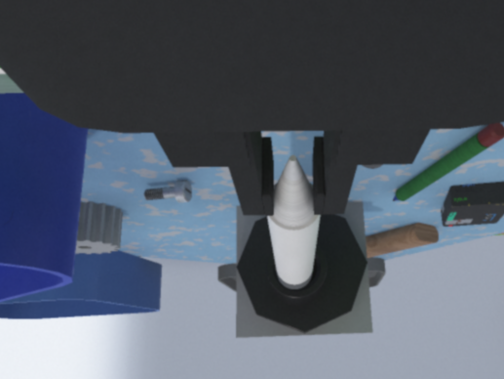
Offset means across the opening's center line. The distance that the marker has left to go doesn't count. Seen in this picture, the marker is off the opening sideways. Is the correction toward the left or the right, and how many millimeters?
Toward the right, 0.9 mm
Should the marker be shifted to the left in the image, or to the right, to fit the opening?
It should be shifted to the right.
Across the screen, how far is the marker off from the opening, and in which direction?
0.9 mm to the left
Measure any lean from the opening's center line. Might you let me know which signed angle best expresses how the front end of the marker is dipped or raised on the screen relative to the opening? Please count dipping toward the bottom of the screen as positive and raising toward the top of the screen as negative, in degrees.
+3°
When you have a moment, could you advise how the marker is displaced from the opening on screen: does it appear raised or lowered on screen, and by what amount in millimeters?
Lowered, 3.9 mm
